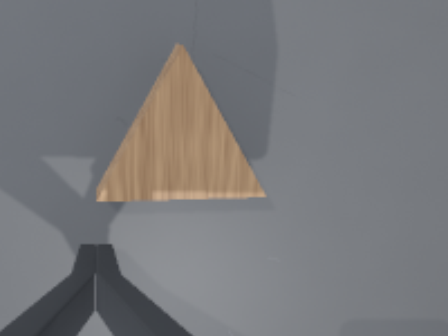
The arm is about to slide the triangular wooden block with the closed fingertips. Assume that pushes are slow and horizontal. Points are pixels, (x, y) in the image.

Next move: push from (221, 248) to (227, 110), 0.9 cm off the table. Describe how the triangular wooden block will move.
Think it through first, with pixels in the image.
In the image, it goes mostly up.
The center of mass is at (178, 145).
The push's line passes right of the center of mass.
Pushing up, right of the center of mass, turns it counterclockwise.
Answer: It slides, and turns counterclockwise by about 60° (seen from above).
